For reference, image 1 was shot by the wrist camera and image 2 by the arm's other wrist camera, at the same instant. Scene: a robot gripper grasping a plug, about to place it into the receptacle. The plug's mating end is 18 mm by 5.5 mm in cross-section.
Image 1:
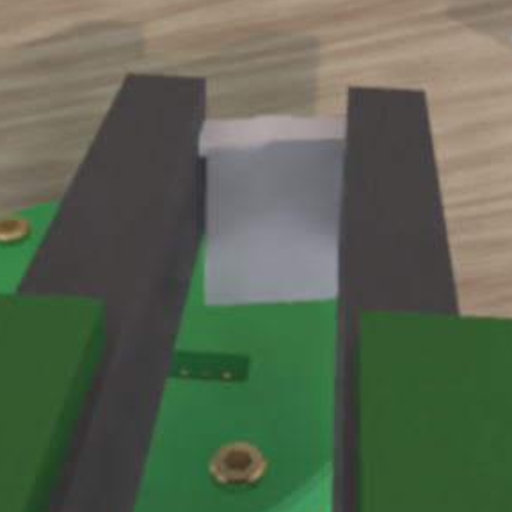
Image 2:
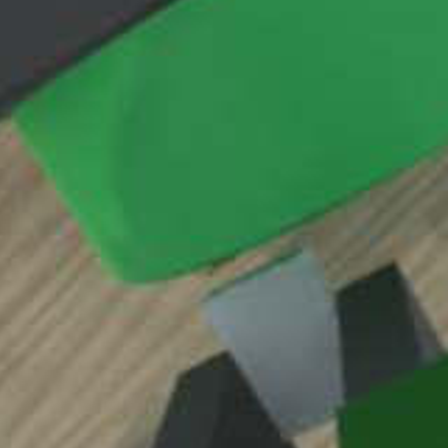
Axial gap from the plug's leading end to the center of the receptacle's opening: 10.4 mm
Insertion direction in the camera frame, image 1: [-0.07, 0.90, 0.43]
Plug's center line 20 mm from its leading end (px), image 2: (318,382)
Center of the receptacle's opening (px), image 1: (184,364)
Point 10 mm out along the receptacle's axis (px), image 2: (319,241)
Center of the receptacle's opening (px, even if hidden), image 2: (284,181)

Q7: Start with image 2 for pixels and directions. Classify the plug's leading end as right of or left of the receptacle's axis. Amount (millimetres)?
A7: Left, 10.7 mm
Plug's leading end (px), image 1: (270,291)

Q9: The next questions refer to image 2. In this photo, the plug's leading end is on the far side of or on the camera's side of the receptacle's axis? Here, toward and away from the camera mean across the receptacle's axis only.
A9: Far side
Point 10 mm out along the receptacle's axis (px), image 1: (183,306)
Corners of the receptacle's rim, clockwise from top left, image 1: (124,346), (252,354), (246,383), (113,374)
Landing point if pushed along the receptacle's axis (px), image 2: (216,213)
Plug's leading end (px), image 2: (252,273)

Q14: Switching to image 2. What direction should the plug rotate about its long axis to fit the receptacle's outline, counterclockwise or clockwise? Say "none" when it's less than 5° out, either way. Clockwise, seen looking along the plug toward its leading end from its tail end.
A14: Clockwise

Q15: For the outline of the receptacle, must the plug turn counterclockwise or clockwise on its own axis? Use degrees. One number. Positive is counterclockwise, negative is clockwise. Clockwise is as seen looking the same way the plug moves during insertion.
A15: -11
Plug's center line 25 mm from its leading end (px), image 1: (275,132)

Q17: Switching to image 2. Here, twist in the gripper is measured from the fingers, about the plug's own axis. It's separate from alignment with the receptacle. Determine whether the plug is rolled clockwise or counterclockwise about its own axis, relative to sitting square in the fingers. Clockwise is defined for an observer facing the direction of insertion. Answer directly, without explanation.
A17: Counterclockwise
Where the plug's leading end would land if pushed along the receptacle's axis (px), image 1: (268,349)
